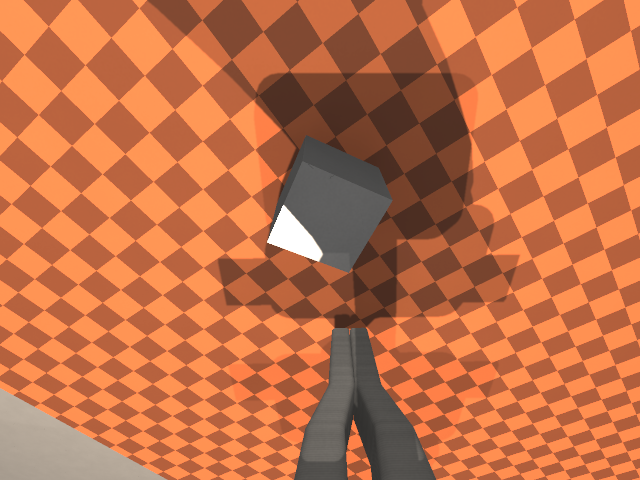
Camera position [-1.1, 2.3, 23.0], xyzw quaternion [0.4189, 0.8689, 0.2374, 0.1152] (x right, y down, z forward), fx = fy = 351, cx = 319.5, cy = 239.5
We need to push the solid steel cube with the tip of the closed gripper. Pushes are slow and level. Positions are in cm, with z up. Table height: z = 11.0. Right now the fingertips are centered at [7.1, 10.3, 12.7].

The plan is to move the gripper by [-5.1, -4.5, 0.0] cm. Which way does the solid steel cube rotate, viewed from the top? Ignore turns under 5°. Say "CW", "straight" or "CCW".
CCW

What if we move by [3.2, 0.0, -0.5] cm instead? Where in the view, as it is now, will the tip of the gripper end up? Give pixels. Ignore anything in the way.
[303, 376]

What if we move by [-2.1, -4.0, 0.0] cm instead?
[303, 266]

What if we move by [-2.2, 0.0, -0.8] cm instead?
[382, 304]

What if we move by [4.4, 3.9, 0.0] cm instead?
[350, 429]

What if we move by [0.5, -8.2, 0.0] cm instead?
[163, 252]
